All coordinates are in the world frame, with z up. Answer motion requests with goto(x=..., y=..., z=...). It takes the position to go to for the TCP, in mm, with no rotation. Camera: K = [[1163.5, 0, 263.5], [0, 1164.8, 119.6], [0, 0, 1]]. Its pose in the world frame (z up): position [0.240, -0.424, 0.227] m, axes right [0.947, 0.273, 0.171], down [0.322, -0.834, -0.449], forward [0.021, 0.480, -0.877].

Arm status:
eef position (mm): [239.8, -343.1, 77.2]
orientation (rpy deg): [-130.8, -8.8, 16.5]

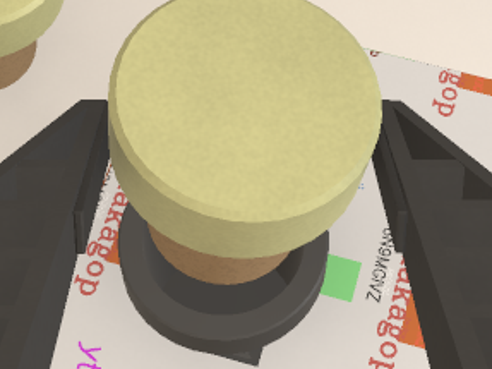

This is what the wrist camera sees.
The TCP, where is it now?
[239.8, -343.1, 77.2]
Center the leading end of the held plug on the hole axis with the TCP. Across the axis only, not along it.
goto(x=240.4, y=-345.6, z=77.3)
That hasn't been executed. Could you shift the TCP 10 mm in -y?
goto(x=239.8, y=-353.1, z=77.2)
